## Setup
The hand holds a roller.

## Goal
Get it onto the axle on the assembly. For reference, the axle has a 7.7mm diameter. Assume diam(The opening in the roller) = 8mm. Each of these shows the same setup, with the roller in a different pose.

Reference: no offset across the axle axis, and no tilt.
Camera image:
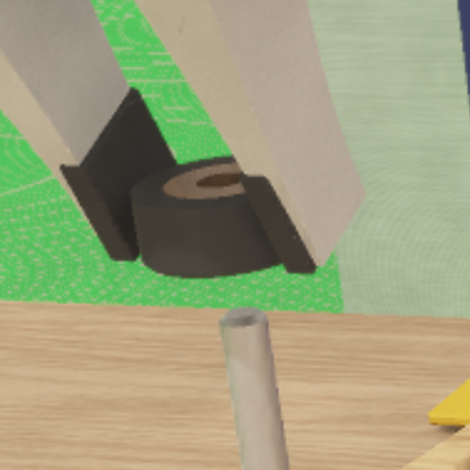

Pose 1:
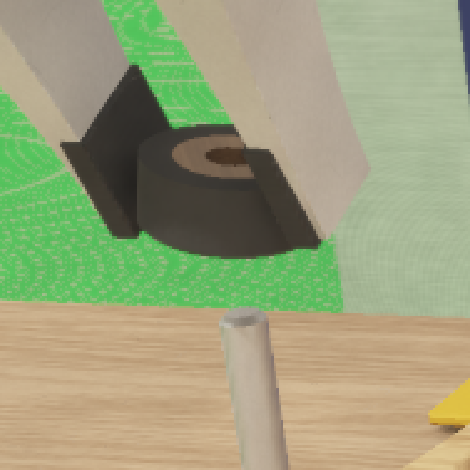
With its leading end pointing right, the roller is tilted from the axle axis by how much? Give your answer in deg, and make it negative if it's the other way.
-11

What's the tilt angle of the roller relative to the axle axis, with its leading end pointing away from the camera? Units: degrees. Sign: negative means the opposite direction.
+6
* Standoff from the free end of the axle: 14.1 mm

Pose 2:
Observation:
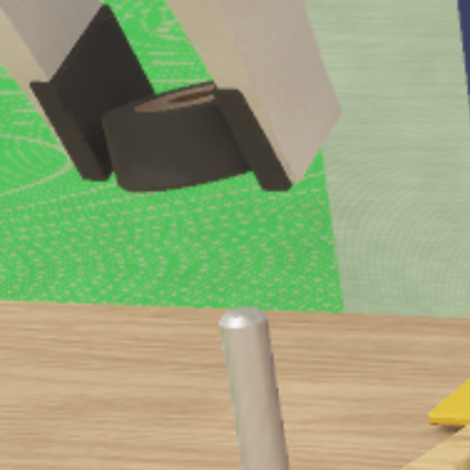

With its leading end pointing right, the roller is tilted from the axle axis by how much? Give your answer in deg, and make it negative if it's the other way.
+4

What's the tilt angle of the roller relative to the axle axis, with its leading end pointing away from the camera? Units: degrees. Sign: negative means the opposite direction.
-6
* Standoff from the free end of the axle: 23.8 mm

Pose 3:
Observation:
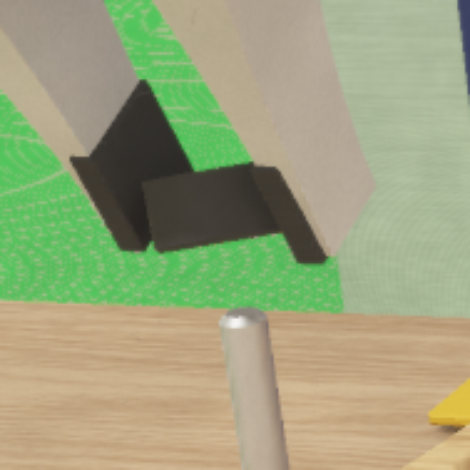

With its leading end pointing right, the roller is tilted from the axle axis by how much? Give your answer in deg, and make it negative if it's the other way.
+1

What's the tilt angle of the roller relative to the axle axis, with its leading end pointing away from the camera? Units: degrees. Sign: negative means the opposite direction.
-17
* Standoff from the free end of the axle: 10.8 mm

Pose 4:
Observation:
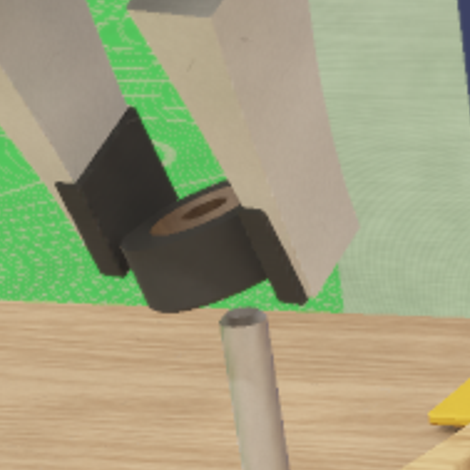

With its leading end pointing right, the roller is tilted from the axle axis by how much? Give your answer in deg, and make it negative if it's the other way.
+15

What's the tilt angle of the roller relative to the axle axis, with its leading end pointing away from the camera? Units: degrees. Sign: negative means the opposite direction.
-3
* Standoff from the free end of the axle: 5.4 mm

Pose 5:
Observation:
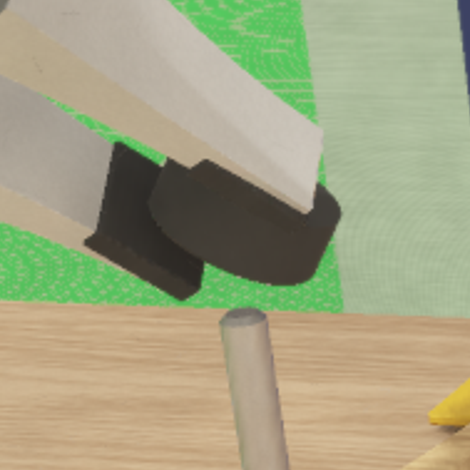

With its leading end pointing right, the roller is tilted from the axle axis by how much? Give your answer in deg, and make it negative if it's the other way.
-31

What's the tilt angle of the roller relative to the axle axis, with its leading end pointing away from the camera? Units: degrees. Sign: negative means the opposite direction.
+8
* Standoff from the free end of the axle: 9.4 mm
